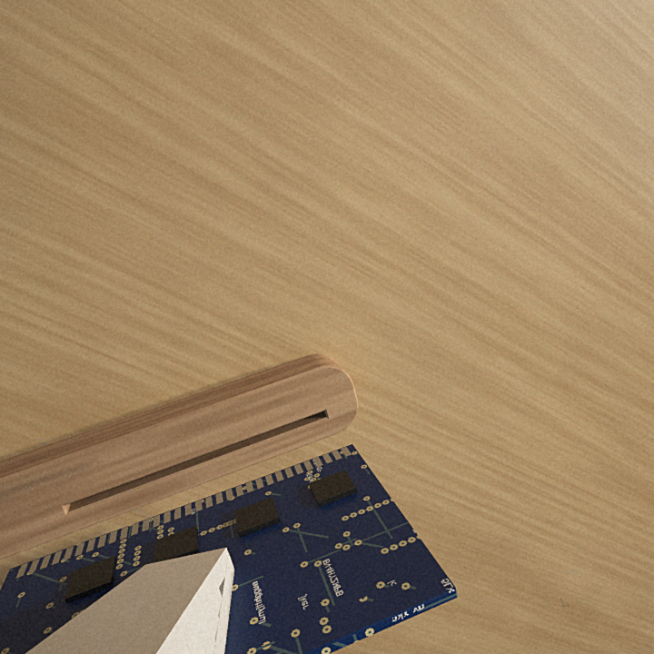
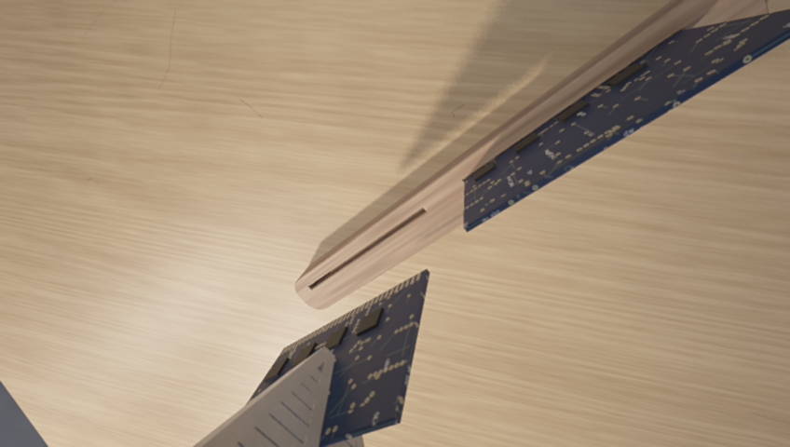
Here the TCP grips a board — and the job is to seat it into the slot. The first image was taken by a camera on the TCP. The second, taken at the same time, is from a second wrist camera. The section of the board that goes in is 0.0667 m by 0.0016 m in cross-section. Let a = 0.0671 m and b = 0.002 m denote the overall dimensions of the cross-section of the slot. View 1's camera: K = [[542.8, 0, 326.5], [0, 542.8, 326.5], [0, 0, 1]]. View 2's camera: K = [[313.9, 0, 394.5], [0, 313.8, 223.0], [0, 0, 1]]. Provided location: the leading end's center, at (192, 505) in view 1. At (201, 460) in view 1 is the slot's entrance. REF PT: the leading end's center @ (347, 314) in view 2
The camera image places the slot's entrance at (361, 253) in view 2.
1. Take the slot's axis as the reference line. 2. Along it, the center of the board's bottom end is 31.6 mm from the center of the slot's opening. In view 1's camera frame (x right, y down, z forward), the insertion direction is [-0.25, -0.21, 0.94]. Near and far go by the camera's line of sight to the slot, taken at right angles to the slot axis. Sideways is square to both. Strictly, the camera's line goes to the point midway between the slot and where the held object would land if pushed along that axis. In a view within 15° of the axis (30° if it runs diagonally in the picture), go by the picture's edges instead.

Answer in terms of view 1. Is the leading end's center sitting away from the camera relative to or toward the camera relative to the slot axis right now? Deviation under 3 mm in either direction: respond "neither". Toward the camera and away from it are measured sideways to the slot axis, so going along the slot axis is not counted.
toward
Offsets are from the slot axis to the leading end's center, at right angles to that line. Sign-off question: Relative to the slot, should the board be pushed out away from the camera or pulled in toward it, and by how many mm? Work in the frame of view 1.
Out away from the camera, 6 mm
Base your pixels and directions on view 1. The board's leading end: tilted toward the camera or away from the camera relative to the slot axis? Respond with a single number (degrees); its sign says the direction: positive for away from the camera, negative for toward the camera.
0
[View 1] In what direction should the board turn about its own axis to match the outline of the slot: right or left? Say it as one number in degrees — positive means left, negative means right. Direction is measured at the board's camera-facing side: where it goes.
1
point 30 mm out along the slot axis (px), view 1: (207, 527)
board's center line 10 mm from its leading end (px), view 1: (194, 535)
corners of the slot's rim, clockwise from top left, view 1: (67, 505), (321, 412), (323, 418), (71, 511)
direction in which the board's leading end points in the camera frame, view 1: [-0.26, -0.22, 0.94]
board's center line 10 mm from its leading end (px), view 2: (336, 337)
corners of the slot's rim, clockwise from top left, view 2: (309, 285), (421, 209), (424, 213), (312, 288)
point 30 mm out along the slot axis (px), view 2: (334, 299)
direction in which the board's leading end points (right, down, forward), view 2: [0.21, -0.42, 0.88]
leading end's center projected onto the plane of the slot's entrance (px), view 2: (372, 263)
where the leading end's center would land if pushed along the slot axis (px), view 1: (190, 438)
